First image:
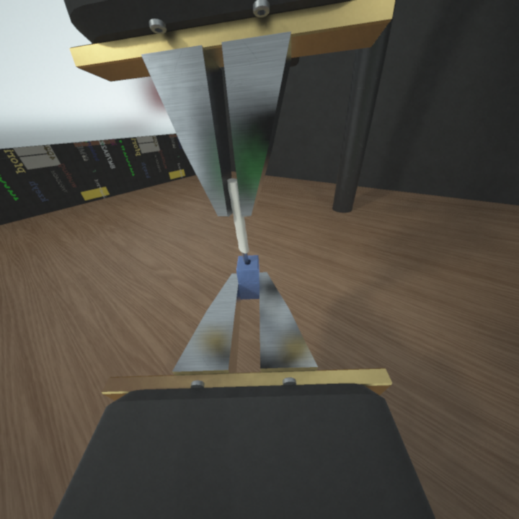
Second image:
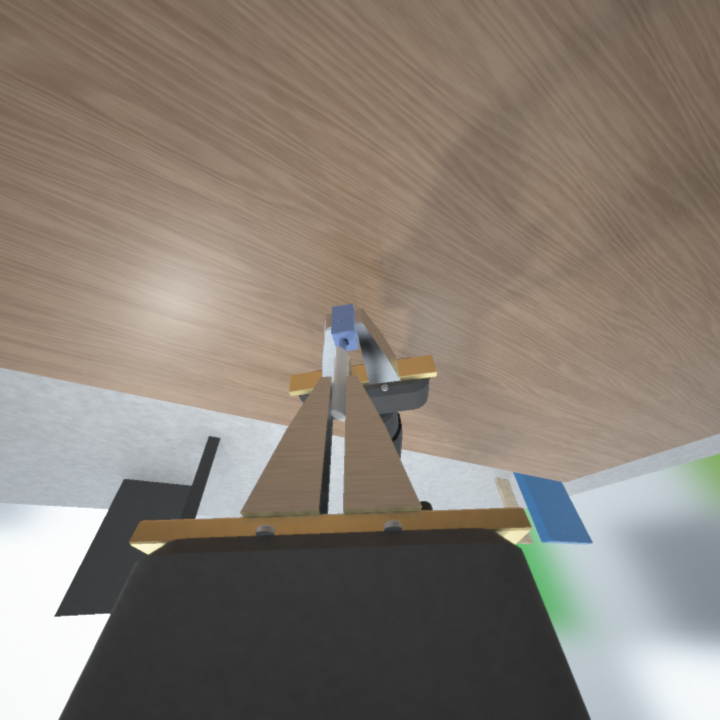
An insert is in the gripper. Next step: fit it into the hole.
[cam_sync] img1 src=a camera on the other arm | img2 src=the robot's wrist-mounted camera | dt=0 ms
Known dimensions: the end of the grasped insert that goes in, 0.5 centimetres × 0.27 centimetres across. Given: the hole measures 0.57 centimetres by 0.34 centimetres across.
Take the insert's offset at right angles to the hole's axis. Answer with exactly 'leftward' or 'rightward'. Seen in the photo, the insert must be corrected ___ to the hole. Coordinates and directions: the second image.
rightward

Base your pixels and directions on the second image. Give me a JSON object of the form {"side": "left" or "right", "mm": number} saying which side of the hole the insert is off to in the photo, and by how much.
{"side": "left", "mm": 1.4}

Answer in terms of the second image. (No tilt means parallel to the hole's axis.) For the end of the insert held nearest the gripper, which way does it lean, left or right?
left

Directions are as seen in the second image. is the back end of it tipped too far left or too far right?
left

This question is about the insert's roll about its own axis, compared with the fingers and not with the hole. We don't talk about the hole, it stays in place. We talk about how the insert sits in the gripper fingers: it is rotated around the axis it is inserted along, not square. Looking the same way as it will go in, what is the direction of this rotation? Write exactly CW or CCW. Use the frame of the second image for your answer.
CCW

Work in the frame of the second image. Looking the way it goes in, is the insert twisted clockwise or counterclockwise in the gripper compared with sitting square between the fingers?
It's twisted counterclockwise in the gripper.
